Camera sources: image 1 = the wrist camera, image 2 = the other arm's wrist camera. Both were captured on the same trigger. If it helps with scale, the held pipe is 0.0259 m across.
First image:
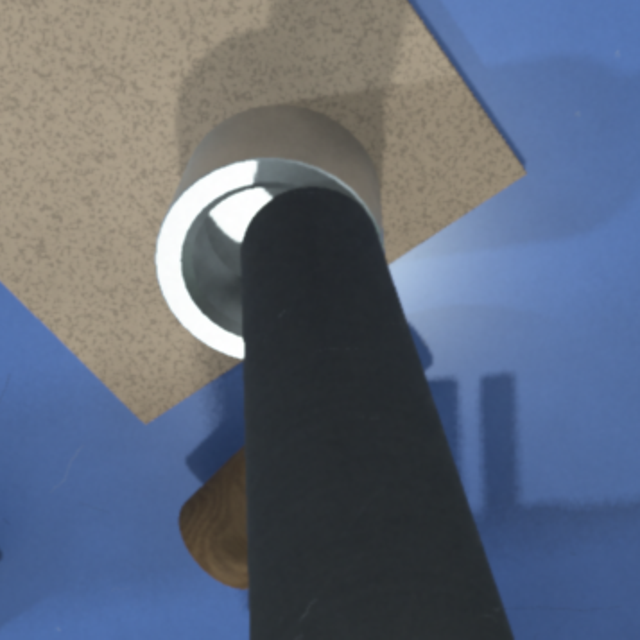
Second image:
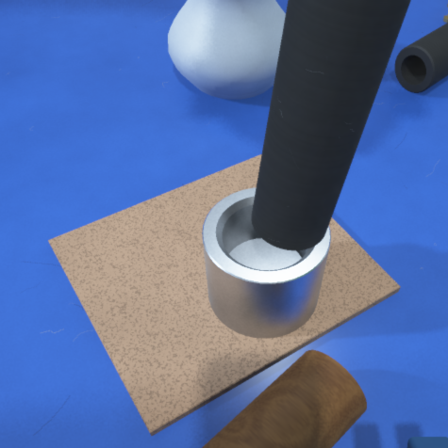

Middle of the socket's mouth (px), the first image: (272, 265)
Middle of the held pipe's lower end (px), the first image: (310, 250)
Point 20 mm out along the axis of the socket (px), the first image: (263, 314)
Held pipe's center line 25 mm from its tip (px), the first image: (321, 311)
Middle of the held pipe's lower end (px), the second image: (289, 221)
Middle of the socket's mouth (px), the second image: (266, 231)
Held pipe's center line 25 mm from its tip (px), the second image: (304, 163)
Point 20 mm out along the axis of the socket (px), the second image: (269, 186)
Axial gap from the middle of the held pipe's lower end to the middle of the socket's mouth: 1.5 mm
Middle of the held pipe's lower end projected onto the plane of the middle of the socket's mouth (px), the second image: (289, 224)
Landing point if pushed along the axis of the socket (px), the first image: (310, 247)
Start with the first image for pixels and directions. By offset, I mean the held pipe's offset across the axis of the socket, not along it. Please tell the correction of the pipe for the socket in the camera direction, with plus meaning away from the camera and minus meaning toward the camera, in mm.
+4.7 mm
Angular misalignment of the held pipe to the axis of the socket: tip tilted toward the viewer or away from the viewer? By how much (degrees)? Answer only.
1° away
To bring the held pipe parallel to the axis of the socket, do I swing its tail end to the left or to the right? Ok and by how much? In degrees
6° left
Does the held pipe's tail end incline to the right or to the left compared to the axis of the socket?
Right
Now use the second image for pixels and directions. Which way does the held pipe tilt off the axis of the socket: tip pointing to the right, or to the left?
Left
